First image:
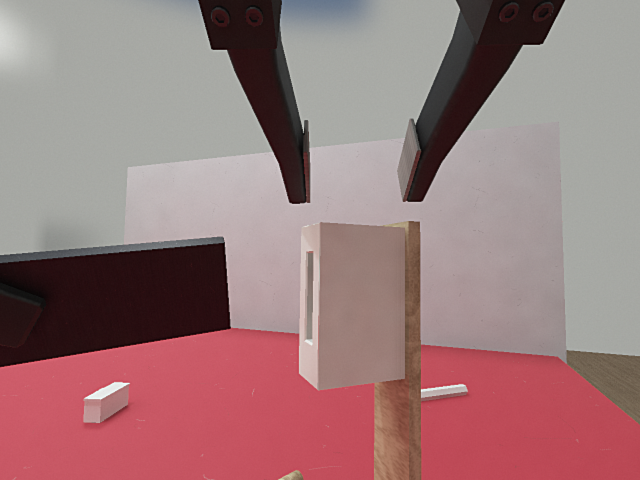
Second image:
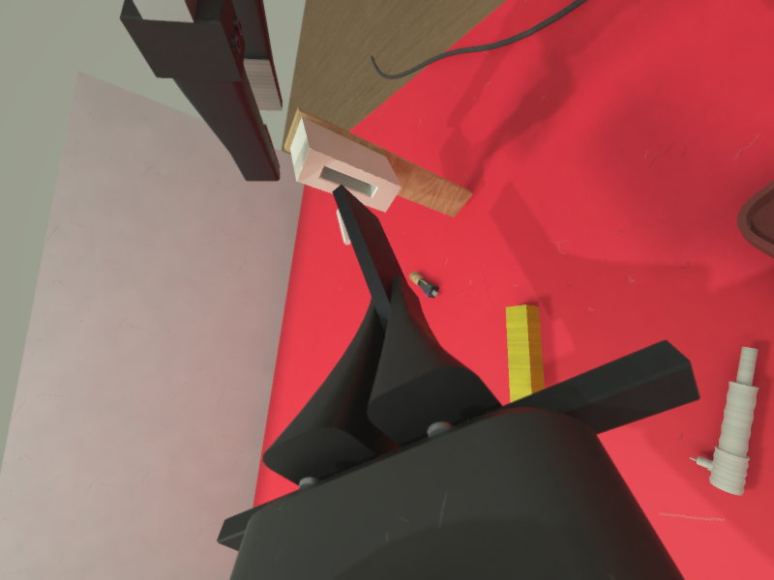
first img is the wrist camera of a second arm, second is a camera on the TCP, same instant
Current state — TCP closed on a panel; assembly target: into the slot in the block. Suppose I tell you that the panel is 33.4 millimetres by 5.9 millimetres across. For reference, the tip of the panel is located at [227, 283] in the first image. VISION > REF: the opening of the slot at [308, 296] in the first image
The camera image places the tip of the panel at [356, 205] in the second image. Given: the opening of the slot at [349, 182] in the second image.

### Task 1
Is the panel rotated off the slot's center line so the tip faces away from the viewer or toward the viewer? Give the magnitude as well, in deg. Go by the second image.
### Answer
toward, 8 degrees
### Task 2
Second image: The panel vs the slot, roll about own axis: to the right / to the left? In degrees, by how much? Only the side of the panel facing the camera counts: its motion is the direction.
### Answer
right, 24 degrees
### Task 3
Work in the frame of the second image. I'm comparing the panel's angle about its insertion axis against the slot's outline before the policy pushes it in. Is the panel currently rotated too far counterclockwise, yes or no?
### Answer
No.
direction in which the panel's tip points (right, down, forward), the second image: [-0.33, -0.82, 0.47]
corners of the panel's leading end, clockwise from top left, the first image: [223, 236], [224, 242], [230, 328], [229, 319]
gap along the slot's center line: 32.5 mm
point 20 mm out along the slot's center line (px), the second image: [356, 202]
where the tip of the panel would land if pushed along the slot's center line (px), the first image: [313, 283]
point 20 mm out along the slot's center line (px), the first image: [258, 298]
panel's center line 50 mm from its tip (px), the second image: [389, 283]
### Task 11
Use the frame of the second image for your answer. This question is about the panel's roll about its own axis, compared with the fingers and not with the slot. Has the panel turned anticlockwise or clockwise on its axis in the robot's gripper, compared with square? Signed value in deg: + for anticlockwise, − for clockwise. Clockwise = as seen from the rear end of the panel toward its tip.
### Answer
0
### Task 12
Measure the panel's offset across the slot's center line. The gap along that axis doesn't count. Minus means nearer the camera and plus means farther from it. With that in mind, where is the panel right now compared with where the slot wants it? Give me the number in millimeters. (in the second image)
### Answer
-7.4 mm
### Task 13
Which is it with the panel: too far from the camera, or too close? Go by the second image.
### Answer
Too close to the camera, 7.4 mm.
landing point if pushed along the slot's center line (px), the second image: [344, 172]
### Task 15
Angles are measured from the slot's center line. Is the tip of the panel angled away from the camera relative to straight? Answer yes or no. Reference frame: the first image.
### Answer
no
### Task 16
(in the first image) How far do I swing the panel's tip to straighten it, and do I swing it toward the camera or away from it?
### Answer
5°, away from the camera
